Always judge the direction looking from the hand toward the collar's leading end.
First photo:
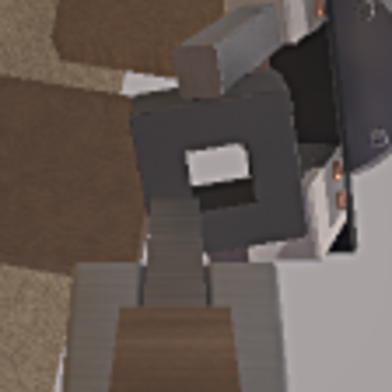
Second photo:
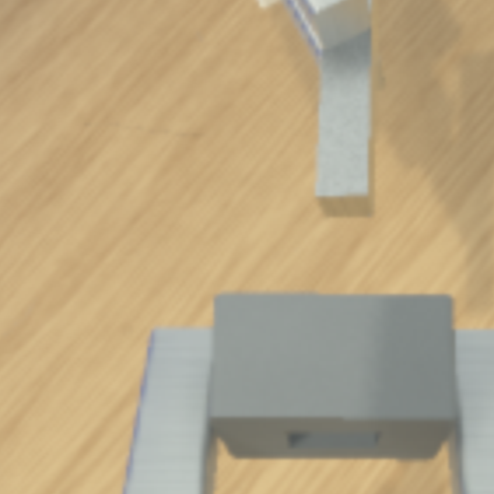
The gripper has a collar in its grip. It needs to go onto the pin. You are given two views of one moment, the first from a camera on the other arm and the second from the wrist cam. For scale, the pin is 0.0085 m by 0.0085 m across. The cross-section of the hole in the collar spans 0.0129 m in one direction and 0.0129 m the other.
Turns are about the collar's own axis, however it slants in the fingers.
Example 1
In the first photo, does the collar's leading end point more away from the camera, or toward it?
Toward
